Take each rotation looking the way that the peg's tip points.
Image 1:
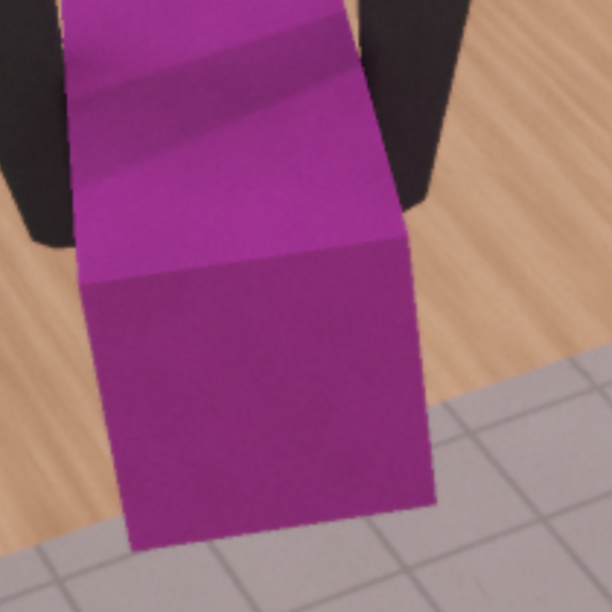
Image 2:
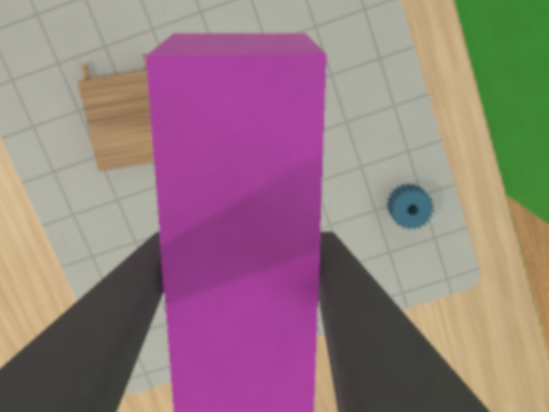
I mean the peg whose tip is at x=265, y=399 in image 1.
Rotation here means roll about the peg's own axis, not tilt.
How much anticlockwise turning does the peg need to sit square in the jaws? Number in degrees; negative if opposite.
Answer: 2.7
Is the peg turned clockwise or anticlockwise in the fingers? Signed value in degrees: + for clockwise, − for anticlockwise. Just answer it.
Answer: 2.7
